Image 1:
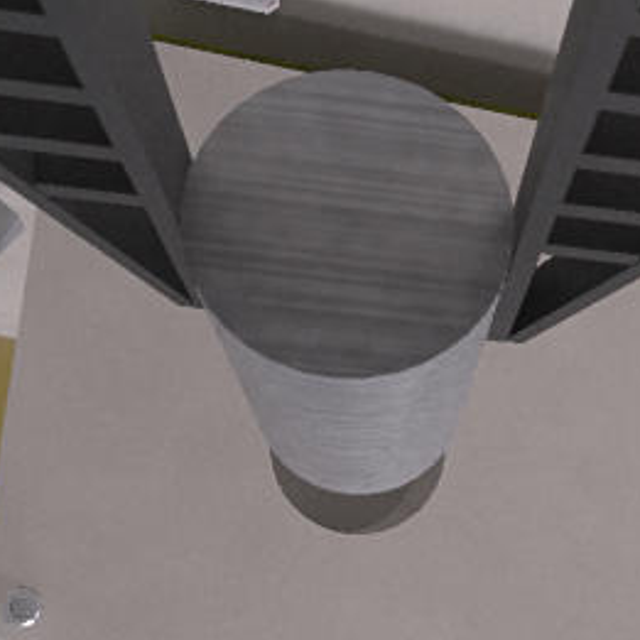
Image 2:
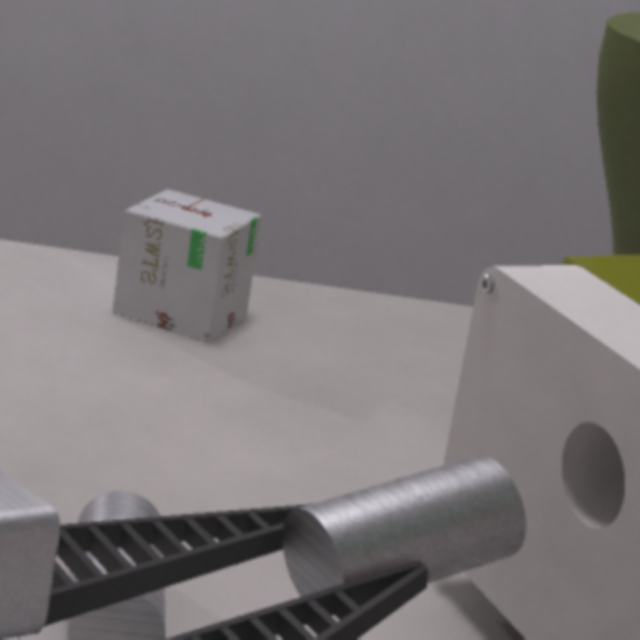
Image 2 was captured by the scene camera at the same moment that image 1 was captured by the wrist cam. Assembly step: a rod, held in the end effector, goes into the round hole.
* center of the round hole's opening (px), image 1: (359, 446)
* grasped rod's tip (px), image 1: (359, 392)
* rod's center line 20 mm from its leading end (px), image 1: (357, 341)
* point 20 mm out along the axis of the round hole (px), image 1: (381, 436)
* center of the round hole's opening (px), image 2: (592, 474)
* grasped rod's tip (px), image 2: (491, 506)
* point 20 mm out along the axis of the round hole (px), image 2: (520, 479)
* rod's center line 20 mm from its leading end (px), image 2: (421, 528)
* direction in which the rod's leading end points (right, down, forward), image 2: [0.89, -0.16, 0.42]
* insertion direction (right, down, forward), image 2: [0.95, 0.01, 0.31]
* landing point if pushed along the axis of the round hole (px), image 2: (600, 498)
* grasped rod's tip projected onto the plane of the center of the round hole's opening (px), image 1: (331, 415)
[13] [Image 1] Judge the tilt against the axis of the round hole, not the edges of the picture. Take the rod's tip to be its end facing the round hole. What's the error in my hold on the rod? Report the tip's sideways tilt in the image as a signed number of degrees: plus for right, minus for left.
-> 9°
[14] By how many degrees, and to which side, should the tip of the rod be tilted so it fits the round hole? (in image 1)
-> 9° to the left
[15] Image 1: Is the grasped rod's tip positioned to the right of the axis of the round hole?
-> no
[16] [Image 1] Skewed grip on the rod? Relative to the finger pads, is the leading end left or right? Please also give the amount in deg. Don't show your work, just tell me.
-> 0 degrees
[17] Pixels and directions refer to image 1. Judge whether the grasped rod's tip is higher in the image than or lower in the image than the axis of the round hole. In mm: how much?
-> 4 mm higher
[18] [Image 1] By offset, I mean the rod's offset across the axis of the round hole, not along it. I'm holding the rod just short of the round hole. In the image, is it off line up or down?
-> up
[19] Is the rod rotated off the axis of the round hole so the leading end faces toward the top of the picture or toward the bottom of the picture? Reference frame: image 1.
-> down
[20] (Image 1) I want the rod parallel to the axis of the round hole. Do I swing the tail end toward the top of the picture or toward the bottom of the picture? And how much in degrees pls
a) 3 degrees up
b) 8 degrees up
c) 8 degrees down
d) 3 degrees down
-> c
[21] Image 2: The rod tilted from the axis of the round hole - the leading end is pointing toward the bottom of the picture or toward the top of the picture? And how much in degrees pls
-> 11 degrees up
